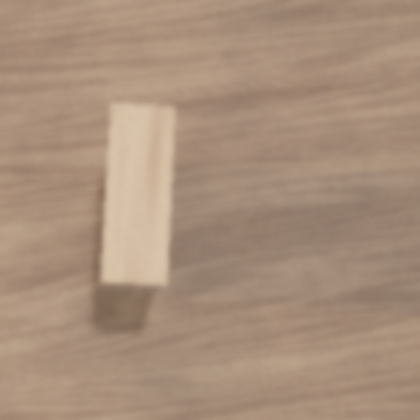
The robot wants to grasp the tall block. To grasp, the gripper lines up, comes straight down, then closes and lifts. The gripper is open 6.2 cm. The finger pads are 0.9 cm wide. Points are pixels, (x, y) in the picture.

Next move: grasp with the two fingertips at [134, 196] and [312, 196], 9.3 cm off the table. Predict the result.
A finger hits the tall block on the way in.
